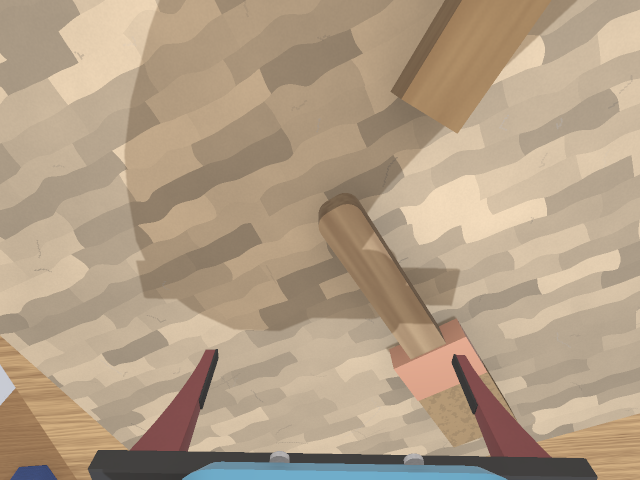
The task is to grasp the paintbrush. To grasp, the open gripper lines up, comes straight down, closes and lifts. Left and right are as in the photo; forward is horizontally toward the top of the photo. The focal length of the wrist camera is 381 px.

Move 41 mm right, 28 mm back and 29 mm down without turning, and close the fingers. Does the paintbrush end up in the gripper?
Yes
